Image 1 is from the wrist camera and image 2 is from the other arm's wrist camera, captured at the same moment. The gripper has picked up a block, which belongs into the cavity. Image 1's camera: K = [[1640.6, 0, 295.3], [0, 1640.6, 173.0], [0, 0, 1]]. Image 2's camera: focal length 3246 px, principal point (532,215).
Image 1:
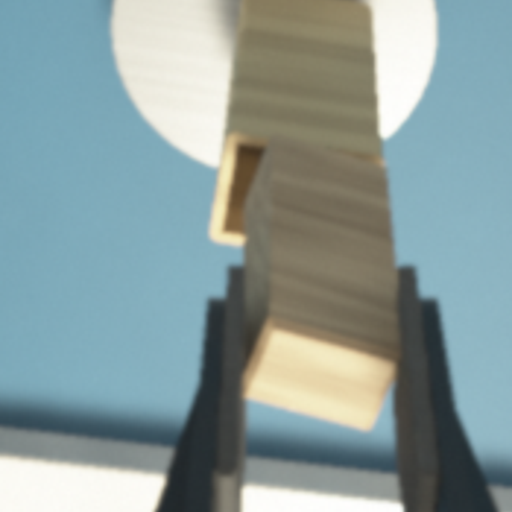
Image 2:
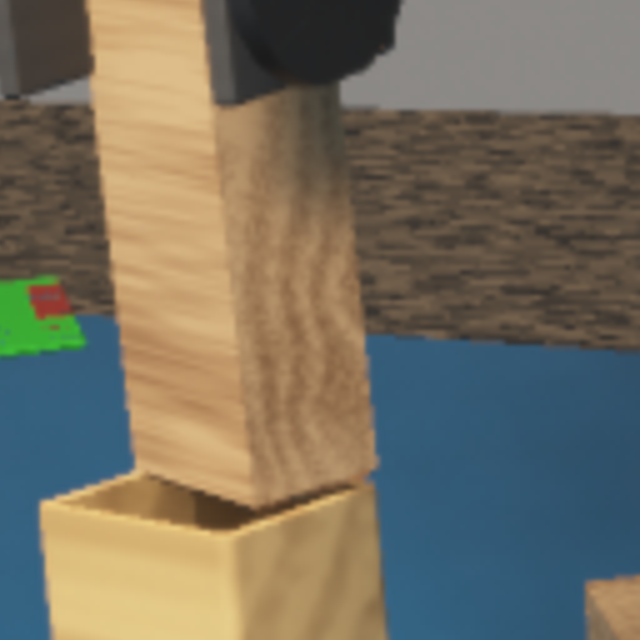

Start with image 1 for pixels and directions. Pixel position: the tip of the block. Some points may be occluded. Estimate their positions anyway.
(315,181)
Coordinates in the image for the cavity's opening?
(296,199)
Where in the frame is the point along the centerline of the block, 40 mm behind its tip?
(320,370)
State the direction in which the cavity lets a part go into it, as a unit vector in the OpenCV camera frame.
[0.01, -0.47, 0.88]
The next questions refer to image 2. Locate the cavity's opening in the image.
(206,495)
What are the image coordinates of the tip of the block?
(256,479)
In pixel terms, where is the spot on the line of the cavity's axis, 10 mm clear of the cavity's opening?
(194,365)
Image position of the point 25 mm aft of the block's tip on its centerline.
(221,156)
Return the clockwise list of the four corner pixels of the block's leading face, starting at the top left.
(153,479), (254,447), (361,480), (258,513)
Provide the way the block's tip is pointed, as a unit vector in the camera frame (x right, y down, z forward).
[0.08, 0.97, 0.23]
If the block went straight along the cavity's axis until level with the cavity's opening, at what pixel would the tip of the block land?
(257,486)
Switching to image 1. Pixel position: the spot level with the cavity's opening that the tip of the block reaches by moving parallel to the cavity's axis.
(315,179)
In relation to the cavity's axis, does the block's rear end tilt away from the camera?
yes
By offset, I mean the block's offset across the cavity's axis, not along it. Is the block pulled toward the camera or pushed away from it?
pulled
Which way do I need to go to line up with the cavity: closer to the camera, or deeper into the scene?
Deeper into the scene.
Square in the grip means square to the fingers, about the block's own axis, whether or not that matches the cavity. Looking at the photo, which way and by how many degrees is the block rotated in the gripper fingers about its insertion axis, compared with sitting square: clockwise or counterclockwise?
clockwise, 19°
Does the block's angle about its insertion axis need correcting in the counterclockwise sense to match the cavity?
Yes.
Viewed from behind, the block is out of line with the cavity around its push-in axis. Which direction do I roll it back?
Counterclockwise
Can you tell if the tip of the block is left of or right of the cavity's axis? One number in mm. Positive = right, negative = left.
2.5
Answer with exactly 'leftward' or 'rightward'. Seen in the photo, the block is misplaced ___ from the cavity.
rightward
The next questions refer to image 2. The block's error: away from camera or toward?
Away from the camera.
